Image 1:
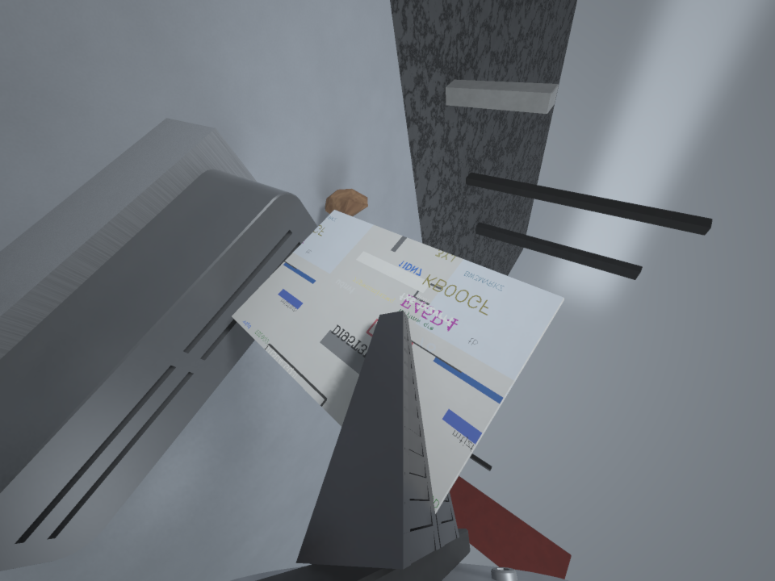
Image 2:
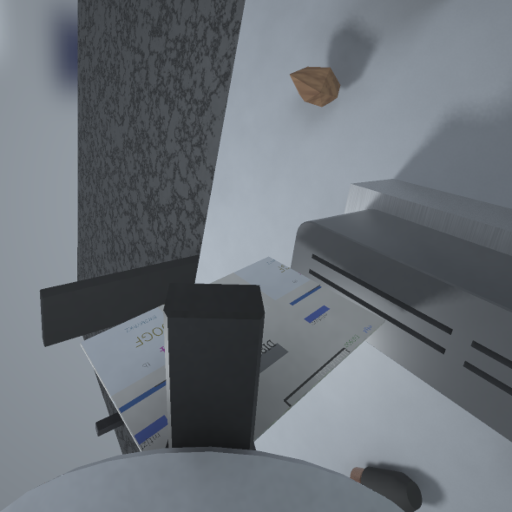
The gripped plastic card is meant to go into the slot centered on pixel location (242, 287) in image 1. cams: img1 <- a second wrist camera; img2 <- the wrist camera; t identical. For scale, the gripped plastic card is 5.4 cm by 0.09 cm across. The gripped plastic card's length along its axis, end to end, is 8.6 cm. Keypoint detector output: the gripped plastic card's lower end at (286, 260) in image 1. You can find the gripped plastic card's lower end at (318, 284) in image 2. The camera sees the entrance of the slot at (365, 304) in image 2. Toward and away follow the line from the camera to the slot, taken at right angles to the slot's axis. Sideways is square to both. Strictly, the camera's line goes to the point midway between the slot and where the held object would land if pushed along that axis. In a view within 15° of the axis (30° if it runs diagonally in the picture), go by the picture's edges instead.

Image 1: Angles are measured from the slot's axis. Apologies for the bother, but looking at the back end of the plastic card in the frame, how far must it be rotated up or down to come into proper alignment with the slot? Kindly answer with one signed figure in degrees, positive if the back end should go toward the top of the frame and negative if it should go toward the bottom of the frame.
+4.4°

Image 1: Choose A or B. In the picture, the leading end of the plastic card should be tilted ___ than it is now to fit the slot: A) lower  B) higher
A

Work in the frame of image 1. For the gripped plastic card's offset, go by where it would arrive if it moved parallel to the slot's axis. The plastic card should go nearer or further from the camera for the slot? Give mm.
Nearer, 4.4 mm.

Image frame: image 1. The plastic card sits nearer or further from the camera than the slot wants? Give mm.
Further, 4.4 mm.

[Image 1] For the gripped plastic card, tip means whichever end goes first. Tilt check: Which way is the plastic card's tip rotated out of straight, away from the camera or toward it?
The tip is rotated 6.0° away from the camera.

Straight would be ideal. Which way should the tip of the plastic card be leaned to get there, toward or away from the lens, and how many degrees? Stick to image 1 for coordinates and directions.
Toward the lens, 6.0°

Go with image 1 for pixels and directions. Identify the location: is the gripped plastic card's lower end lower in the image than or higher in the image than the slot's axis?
higher

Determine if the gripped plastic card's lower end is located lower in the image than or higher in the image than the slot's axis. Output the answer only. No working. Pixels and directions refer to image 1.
higher

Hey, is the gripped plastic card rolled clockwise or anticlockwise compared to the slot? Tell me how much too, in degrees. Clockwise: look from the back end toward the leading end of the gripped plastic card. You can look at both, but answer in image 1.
0.2 degrees clockwise
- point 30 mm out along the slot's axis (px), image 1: (298, 321)
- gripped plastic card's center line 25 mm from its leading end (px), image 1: (328, 285)
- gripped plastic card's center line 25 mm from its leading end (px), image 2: (277, 309)
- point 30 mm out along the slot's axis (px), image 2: (313, 329)
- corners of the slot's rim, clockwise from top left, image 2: (309, 268), (445, 348), (443, 354), (309, 273)
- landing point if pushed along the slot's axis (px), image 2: (329, 280)
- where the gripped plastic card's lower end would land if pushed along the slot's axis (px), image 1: (274, 254)

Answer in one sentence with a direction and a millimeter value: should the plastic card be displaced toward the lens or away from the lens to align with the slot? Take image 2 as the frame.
It should be displaced 10.3 mm toward the lens.

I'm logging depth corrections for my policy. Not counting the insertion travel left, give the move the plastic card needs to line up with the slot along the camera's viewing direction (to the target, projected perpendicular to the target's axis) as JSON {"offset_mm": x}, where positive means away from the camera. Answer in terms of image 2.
{"offset_mm": -10.3}
